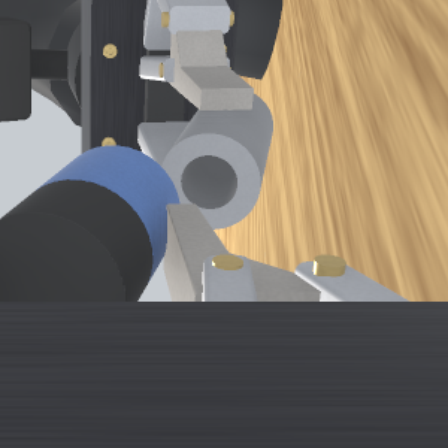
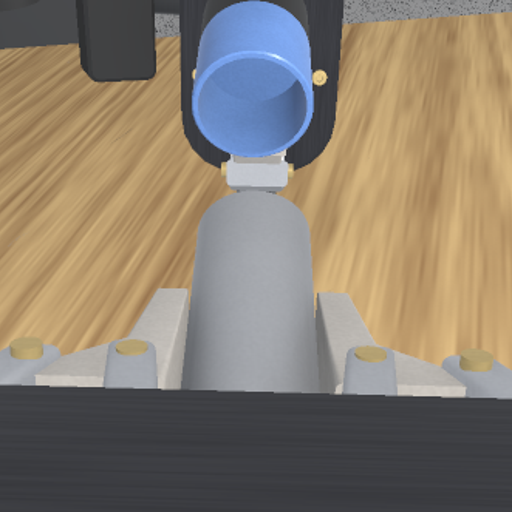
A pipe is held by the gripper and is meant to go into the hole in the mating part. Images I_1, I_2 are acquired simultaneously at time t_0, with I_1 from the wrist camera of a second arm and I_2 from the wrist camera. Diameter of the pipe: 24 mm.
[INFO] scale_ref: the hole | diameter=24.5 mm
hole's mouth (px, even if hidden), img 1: (117, 207)
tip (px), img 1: (209, 182)
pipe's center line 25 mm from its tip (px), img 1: (221, 154)
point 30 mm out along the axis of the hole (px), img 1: (151, 167)
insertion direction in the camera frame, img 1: [-0.33, 0.34, -0.88]
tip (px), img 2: (253, 236)
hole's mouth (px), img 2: (252, 108)
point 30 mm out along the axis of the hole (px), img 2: (249, 191)
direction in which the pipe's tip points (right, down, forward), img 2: [0.02, -0.70, 0.72]
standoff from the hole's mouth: 26.3 mm
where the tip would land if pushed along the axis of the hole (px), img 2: (255, 163)
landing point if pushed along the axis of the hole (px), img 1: (187, 220)
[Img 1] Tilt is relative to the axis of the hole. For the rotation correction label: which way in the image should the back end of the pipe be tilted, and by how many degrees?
Right, 2.3°
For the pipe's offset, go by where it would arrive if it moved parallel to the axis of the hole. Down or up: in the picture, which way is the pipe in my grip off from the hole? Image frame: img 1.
down
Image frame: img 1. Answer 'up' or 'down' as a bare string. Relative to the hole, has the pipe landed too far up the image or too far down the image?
down
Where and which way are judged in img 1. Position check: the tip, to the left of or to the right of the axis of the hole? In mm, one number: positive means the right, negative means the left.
15.0
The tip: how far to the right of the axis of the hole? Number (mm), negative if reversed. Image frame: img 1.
15.0
